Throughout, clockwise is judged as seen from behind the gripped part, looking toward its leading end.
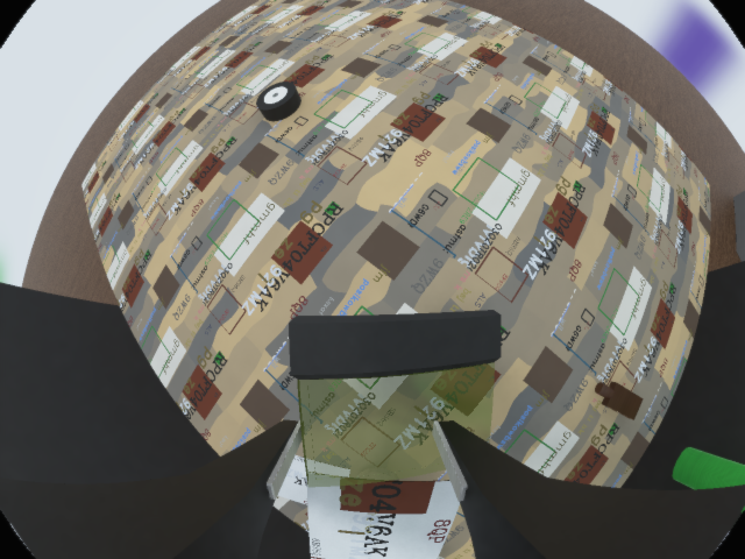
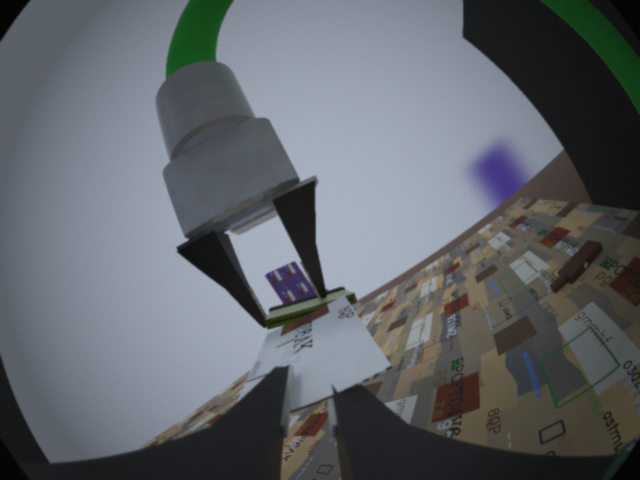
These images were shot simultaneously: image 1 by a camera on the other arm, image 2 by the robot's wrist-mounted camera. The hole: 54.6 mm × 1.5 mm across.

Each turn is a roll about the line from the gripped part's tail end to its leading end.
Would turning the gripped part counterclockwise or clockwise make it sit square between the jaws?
Clockwise

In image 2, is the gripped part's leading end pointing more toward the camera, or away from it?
Away

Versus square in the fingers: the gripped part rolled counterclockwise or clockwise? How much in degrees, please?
27 deg counterclockwise
